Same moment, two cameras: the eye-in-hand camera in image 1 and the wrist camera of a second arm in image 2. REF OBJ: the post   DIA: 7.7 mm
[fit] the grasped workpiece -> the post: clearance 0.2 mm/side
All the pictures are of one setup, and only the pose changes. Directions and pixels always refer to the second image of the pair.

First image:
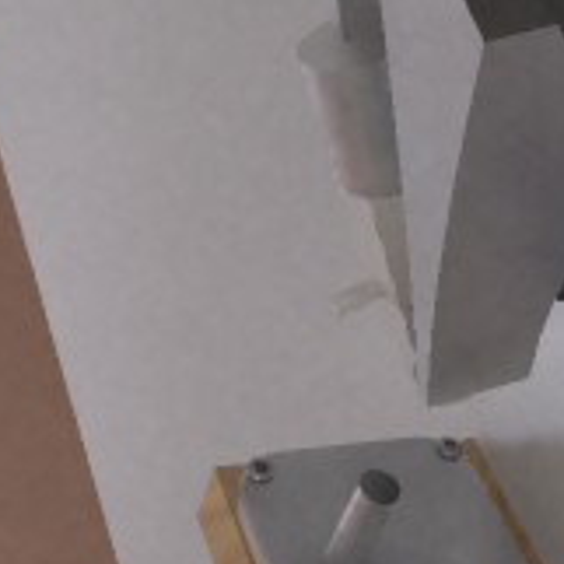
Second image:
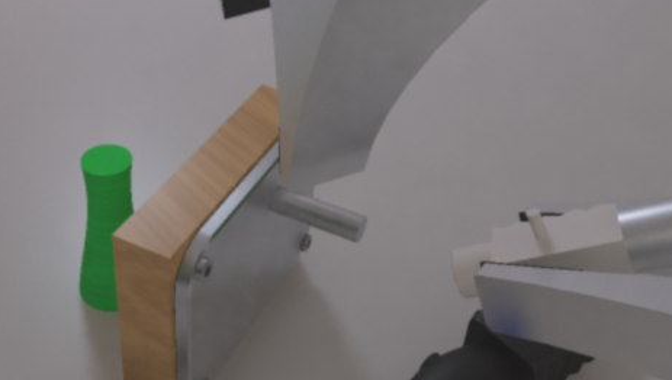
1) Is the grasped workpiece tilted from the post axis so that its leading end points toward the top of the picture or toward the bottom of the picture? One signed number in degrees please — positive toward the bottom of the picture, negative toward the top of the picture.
+31

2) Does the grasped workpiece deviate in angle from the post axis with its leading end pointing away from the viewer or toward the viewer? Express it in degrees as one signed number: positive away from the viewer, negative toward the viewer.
+11

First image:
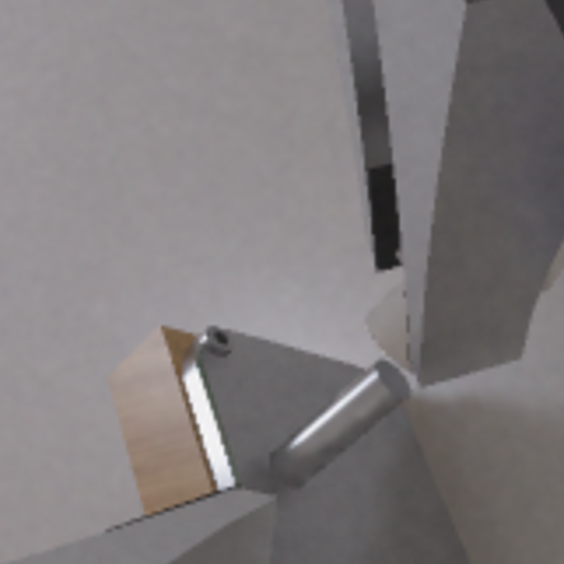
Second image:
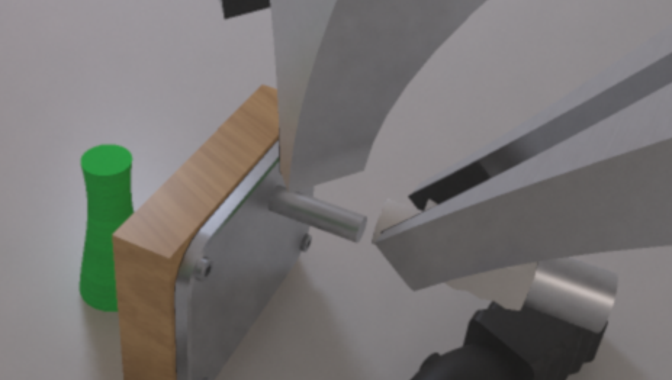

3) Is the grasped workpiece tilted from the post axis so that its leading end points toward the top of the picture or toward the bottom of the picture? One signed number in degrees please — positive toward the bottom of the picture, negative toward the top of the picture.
0

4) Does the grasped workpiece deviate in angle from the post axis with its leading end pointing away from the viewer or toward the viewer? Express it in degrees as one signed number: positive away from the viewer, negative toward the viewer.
-8

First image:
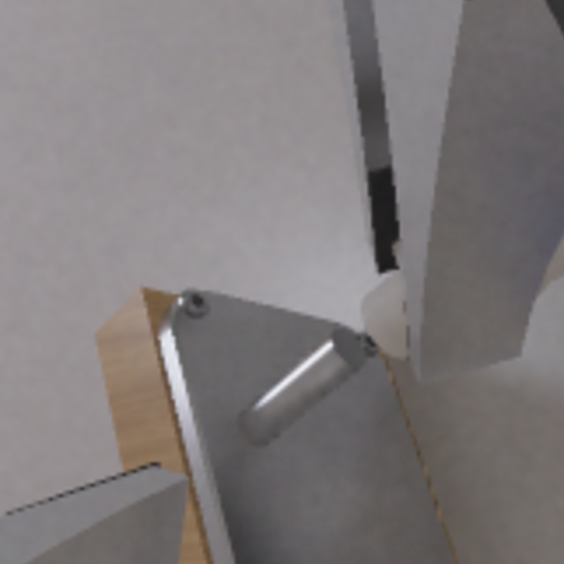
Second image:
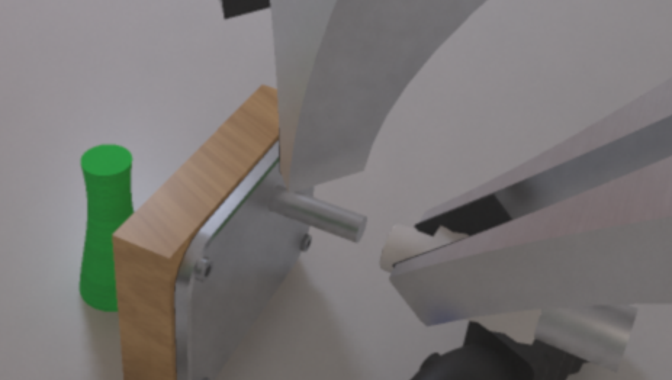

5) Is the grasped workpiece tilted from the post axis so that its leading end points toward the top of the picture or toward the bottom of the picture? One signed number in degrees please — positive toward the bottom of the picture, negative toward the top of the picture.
-1

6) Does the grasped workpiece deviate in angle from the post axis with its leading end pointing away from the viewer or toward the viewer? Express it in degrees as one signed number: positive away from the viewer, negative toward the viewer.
+4

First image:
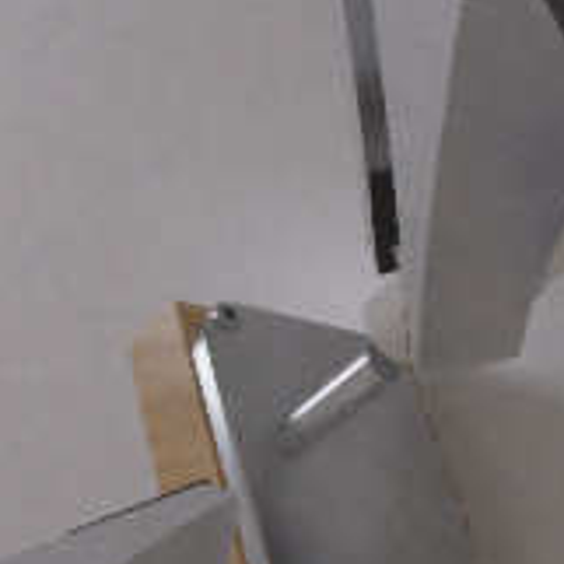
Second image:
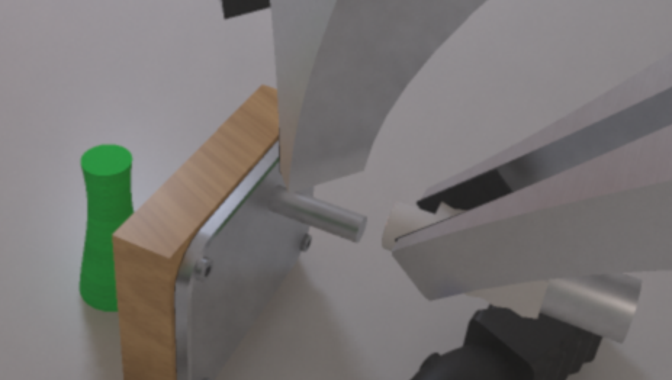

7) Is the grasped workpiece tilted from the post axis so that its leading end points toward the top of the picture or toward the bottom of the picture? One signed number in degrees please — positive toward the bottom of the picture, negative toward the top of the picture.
0

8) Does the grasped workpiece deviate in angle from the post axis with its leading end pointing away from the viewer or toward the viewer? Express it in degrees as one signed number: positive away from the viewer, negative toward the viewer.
0
